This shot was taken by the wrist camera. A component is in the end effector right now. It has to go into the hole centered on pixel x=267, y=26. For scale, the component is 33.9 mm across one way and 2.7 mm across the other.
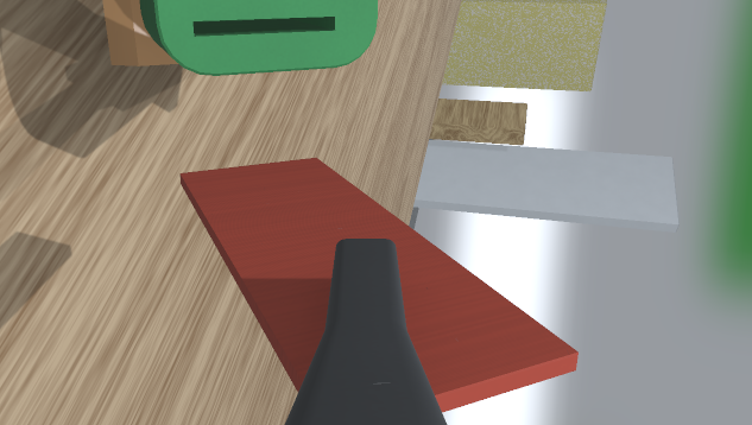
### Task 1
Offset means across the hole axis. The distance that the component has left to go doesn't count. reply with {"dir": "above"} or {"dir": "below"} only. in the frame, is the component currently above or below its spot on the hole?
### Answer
{"dir": "below"}
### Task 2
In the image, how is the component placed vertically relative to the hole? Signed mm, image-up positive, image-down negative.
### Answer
-33.6 mm
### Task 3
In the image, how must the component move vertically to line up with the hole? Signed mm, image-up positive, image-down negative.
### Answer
+33.6 mm
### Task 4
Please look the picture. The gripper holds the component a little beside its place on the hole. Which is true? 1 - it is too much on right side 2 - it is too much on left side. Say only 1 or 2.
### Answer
2
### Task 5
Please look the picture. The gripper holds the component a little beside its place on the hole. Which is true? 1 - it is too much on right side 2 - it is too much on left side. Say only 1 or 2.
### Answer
2
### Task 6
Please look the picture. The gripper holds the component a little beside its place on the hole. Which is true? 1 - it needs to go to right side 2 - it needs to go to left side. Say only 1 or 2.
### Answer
1
